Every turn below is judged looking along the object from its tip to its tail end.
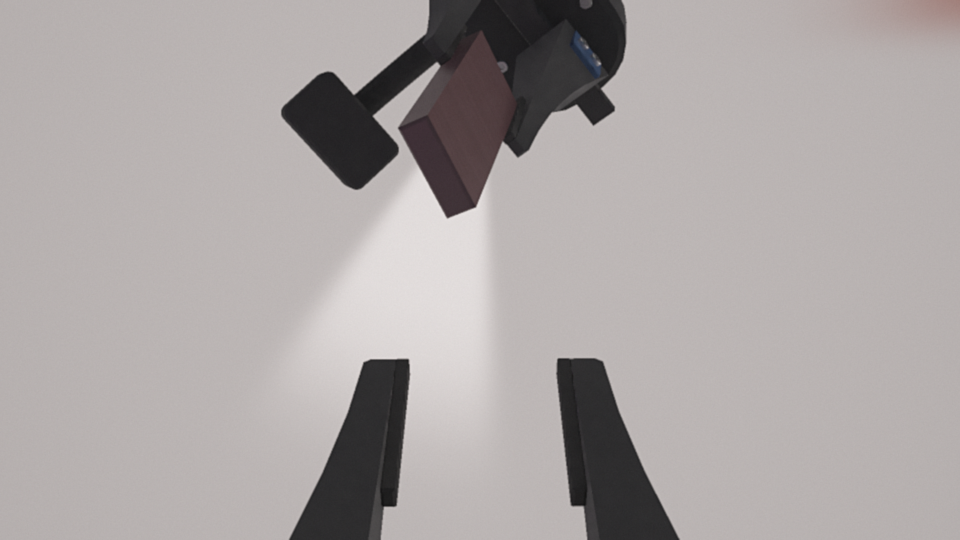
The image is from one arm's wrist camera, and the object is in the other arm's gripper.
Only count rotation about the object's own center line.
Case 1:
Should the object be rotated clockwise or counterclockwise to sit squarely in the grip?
Counterclockwise
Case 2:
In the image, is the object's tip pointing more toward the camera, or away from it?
Toward
